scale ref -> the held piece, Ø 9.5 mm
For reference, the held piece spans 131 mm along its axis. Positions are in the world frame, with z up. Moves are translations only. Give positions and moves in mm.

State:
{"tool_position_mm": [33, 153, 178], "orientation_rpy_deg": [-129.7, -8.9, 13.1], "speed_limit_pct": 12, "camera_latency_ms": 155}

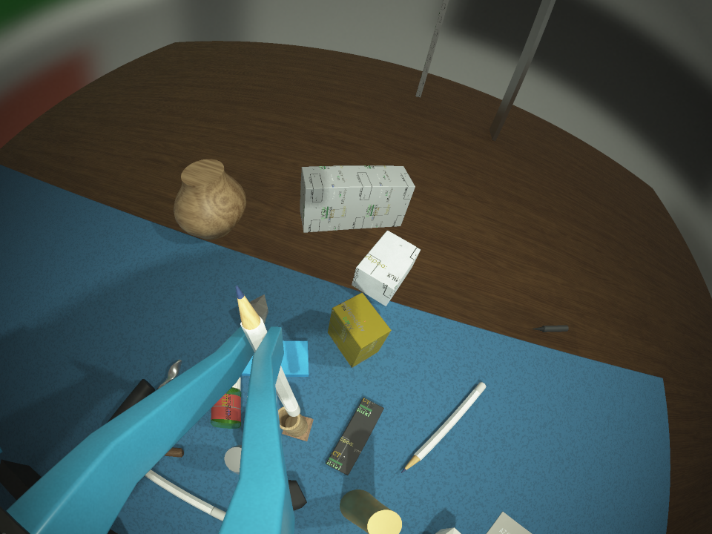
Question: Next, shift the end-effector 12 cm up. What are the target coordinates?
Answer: [33, 153, 298]
